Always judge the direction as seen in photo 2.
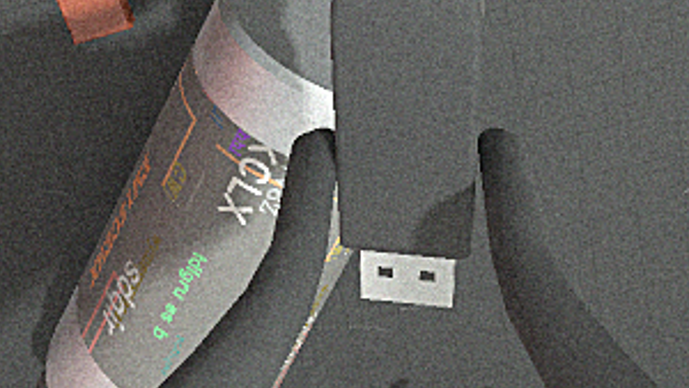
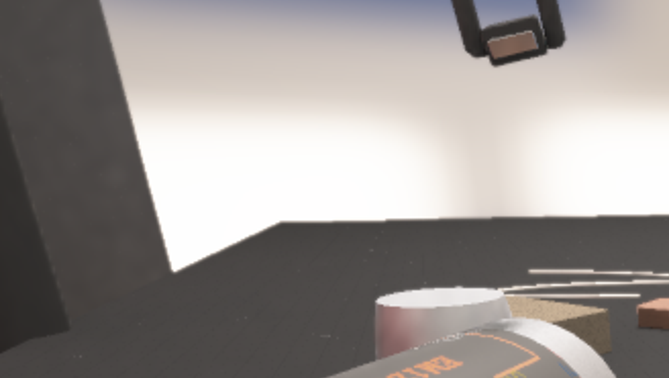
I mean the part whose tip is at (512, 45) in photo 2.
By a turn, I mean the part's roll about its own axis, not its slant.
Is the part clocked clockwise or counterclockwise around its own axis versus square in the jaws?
Counterclockwise
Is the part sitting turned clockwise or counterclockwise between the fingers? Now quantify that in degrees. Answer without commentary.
Counterclockwise, 6°
